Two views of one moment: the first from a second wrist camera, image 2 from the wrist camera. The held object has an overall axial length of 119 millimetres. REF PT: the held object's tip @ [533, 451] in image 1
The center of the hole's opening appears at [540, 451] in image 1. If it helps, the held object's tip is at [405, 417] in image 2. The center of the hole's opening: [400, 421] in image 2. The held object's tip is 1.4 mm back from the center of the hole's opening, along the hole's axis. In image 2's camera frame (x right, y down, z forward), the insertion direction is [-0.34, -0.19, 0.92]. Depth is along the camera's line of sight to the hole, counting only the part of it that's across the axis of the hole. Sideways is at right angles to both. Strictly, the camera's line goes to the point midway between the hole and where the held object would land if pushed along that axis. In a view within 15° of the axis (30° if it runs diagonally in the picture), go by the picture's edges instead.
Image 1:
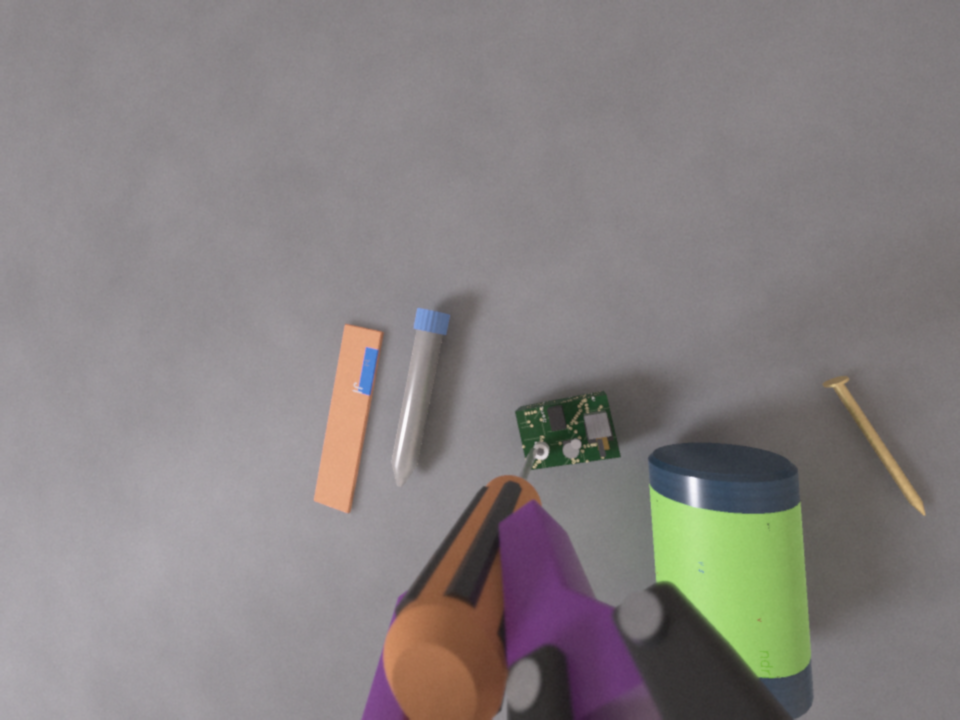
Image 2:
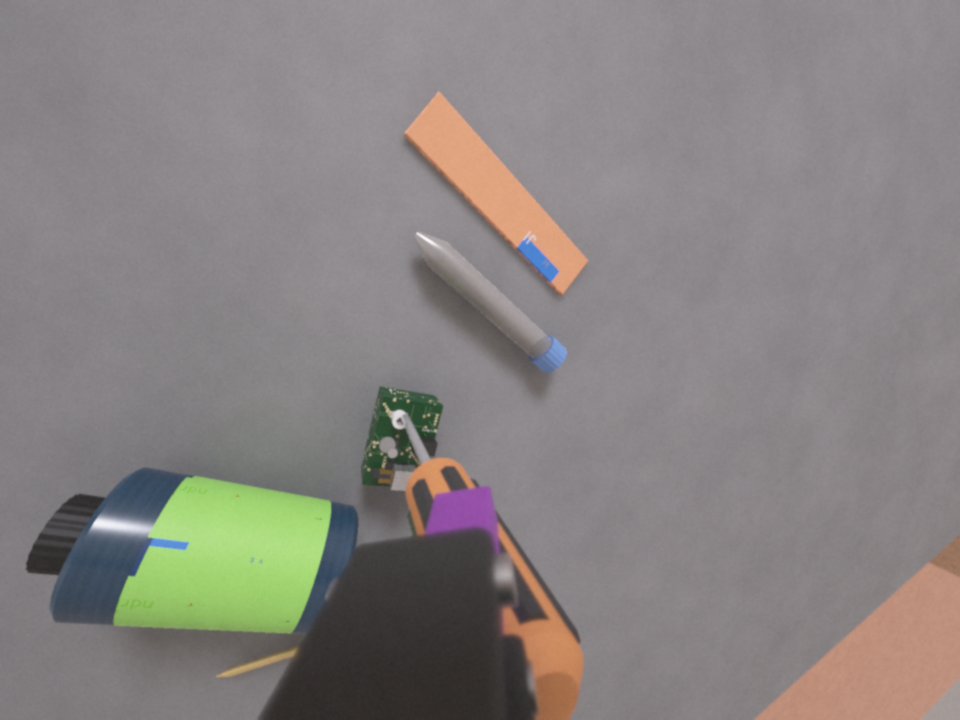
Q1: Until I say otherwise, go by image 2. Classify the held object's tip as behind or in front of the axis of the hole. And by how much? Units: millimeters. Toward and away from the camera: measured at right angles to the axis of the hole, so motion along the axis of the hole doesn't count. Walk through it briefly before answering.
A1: Image 2: tip at [405, 417], hole at [400, 421]
Image 1: tip at [533, 451], hole at [540, 451]
Let g be the gap along the axis, d the offset away from image 2's camera, and s the offset to the right in image 2
s ≈ 2.4 mm
In image 2 it looks -0.9 mm out along the axis: 0.37 g + 0.93 d - 0.02 s = -0.9
In image 1 it looks 0.8 mm out along the axis: 0.27 g - 0.88 d - 0.39 s = 0.8
Solving: g = 1.5 mm, d = -1.5 mm
So: In front, 1.5 mm
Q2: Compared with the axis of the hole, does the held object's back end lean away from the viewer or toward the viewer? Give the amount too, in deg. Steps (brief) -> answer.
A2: Tip at [405, 417]
50 mm back along its center line: [429, 471]
If it were straight, that would be at [429, 471]
The difference has a component of 0.0 px away from the viewer
At about 2.89 px/mm, that's 0.0 / 2.89 = 0.0 mm
Its back end leans asin(0.0 / 50) = 0° that way
So: 0°
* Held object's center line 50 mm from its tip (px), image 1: [516, 493]
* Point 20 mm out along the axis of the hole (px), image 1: [535, 465]
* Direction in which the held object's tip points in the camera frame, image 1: [0.25, -0.02, 0.97]
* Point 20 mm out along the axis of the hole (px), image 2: [408, 439]
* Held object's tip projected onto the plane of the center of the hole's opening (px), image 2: [404, 416]
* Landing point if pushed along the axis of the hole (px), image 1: [534, 450]
